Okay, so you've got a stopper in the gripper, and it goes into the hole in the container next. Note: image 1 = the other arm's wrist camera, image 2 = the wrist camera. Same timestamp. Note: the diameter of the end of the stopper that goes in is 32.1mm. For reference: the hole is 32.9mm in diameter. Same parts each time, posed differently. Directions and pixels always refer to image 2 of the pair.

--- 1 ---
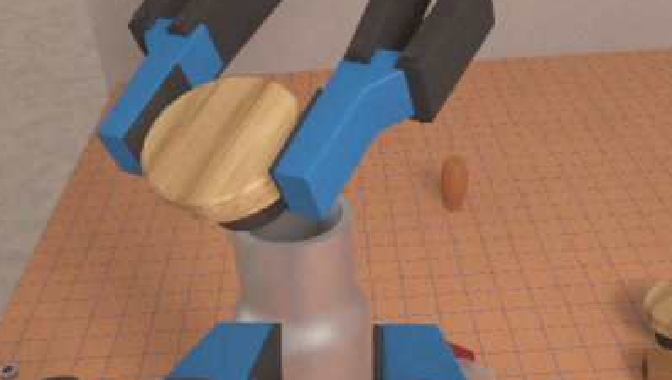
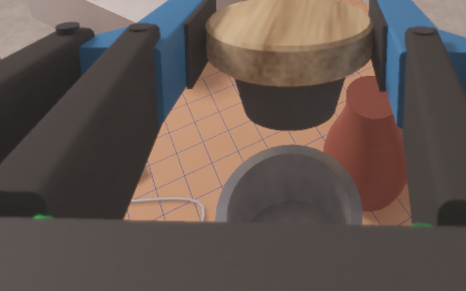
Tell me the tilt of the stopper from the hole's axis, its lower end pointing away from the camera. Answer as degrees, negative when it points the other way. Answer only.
-23

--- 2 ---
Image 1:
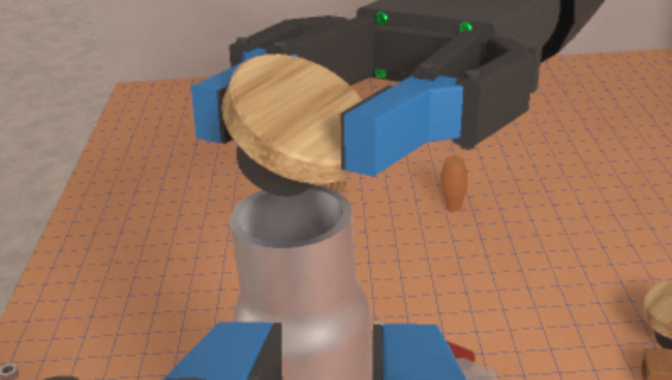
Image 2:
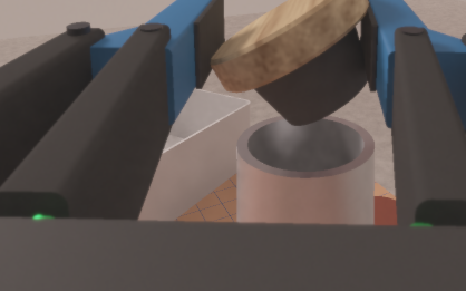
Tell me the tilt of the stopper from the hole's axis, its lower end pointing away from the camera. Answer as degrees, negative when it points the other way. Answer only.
0

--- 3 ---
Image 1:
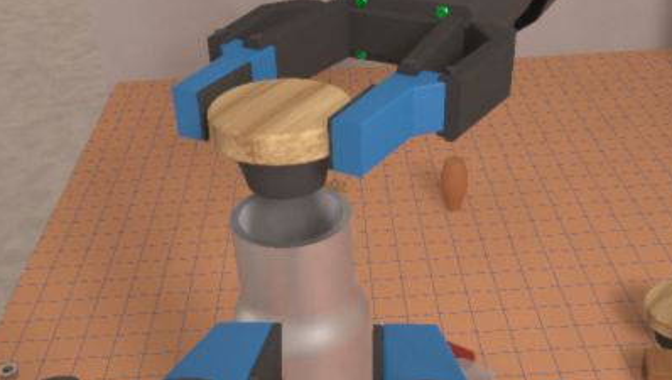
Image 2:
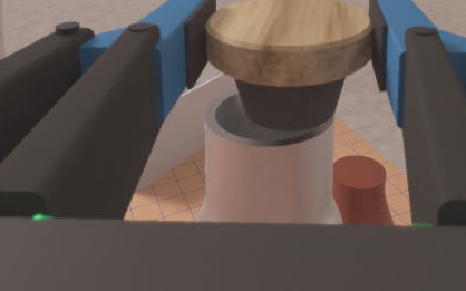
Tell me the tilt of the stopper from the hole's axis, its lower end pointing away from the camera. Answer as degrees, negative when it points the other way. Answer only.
1
